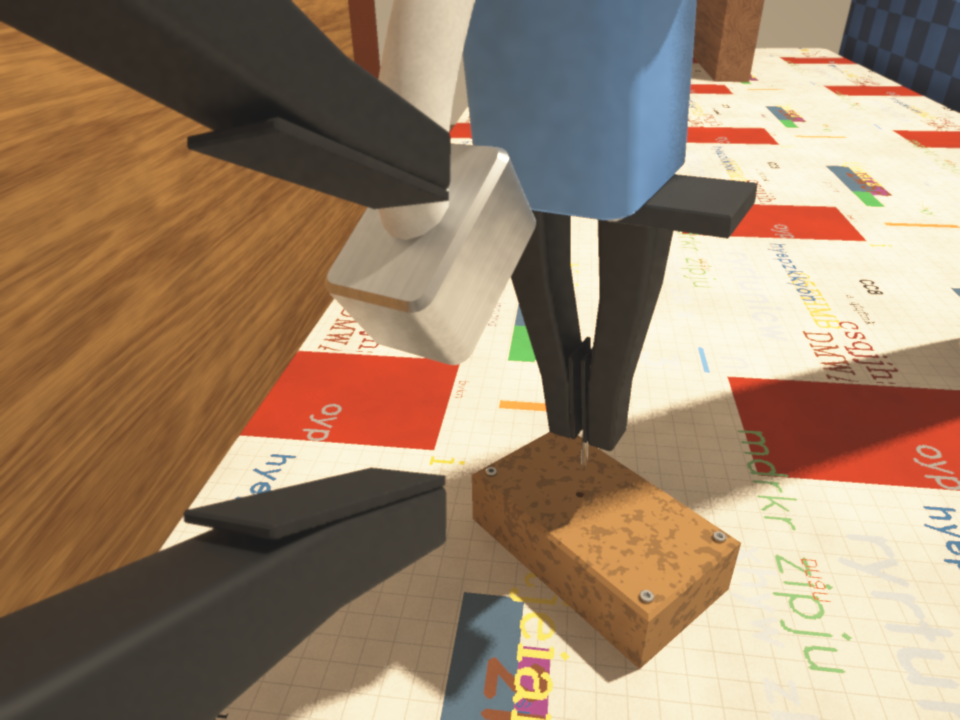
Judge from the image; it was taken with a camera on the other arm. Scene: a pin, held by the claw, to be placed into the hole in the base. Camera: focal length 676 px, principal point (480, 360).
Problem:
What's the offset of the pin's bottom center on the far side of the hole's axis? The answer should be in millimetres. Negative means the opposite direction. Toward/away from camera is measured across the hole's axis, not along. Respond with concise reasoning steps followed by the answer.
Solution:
Bottom at (583, 469), hole at (579, 493)
Gap along the axis ≈ 10.3 mm
Pushed straight in, it lands at (581, 490)
Its miss has a component of 3.2 px to the far side
Scale that way ≈ 1.84 px/mm
Offset = 3.2 / 1.84 = 1.7 mm
Final answer: 1.7

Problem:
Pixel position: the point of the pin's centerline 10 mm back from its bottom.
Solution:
(585, 448)

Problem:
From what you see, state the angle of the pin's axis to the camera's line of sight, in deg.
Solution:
49 deg

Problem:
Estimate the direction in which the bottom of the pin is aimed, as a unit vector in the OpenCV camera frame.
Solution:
[0.01, 0.85, 0.53]

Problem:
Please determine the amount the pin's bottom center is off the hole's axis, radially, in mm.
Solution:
1.8 mm
